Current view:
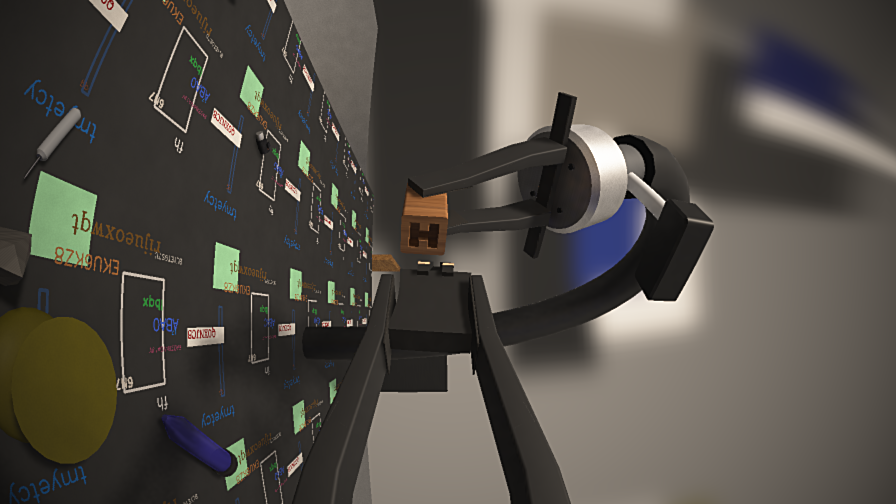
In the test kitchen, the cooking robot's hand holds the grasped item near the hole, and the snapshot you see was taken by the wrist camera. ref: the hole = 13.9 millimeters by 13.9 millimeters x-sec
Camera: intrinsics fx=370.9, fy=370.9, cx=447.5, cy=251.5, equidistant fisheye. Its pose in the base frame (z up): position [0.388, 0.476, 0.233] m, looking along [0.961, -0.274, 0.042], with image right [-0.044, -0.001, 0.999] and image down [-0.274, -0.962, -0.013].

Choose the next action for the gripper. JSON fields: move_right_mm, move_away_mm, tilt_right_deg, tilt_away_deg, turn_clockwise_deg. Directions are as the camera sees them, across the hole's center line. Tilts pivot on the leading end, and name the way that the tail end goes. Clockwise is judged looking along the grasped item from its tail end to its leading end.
{"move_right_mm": -6.1, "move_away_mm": 5.9, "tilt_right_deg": 4, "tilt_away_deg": 1, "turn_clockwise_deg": 3}
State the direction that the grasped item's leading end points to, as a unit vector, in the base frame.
[0.94, 0.32, 0.08]
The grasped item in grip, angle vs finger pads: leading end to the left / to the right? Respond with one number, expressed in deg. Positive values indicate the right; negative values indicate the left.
4
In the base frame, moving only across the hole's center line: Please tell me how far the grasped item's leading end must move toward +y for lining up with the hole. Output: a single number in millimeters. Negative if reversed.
-5.3
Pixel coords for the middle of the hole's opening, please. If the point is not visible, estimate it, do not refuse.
(423, 235)
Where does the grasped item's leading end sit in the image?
(436, 269)
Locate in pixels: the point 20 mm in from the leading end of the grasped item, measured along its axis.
(433, 302)
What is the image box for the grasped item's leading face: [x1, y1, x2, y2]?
[427, 261, 445, 276]
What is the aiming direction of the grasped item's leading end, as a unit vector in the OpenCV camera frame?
[0.04, -0.57, 0.82]
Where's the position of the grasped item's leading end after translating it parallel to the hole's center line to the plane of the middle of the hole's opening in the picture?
(436, 225)
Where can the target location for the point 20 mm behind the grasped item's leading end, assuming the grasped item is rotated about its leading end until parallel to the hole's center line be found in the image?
(436, 303)
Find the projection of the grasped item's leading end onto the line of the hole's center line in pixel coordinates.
(421, 279)
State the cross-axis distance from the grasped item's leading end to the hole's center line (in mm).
8.4
